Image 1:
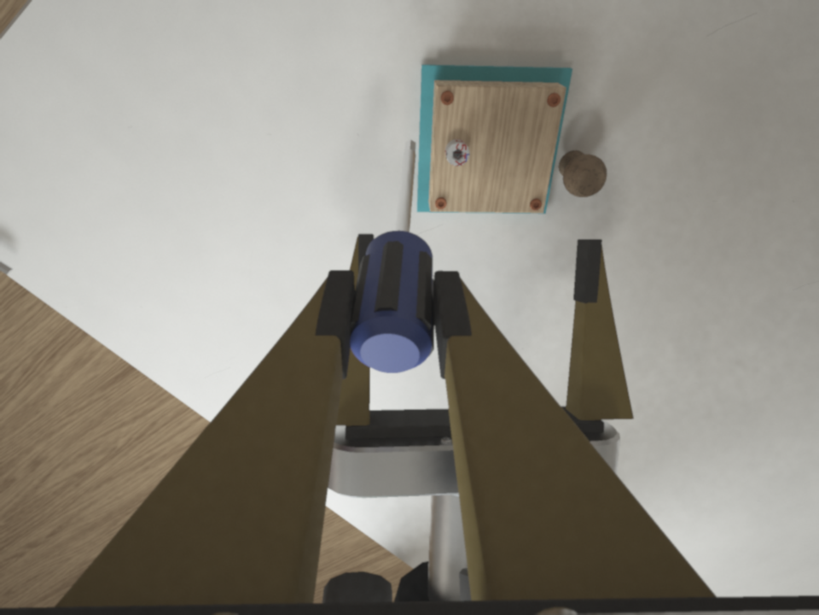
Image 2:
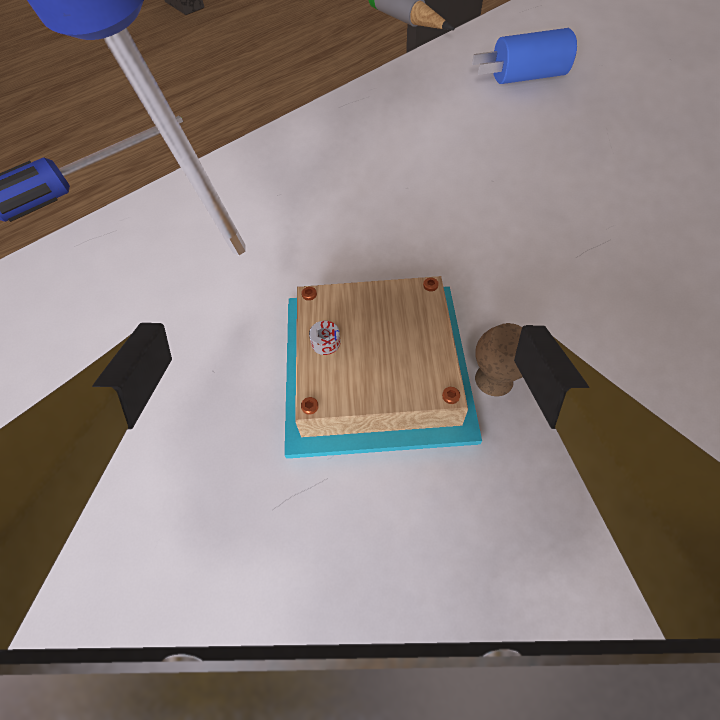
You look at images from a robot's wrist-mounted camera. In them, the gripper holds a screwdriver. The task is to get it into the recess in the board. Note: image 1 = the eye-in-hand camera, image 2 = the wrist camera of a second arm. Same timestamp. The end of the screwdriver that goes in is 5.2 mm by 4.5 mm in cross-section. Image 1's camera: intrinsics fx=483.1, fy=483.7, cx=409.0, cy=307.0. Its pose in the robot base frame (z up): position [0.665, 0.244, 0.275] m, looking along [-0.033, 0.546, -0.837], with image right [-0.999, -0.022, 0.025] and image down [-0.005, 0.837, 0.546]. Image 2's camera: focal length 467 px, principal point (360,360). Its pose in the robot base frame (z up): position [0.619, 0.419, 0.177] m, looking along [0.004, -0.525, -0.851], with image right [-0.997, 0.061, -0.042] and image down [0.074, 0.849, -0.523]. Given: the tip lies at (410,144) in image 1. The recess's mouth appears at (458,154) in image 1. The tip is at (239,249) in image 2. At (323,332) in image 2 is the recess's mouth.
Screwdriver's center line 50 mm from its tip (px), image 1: (404,205)

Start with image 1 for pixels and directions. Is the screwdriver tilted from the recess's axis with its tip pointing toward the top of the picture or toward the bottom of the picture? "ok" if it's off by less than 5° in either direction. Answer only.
Up

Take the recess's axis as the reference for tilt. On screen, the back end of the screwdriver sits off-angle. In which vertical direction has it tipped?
Down
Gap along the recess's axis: 34.1 mm
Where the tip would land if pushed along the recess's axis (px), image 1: (408,126)
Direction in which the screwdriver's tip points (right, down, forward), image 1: [0.05, -0.68, 0.73]
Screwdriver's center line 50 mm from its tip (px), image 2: (172,132)
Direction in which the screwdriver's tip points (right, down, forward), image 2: [0.10, 0.36, 0.93]
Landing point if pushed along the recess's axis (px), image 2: (261,310)

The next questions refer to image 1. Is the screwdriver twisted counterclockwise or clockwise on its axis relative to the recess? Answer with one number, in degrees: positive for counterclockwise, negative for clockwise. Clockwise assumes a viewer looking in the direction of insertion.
0

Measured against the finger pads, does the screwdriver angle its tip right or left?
Right

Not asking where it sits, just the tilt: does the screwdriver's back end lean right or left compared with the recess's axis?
Left

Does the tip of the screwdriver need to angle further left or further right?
Further left

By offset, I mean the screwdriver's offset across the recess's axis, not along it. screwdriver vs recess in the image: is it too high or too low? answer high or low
high

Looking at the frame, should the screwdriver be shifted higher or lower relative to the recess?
Lower
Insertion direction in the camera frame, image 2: [0.04, 0.52, 0.85]

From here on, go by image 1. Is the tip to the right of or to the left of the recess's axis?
Left
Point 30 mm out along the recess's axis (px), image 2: (314,281)
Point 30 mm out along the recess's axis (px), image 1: (465,173)
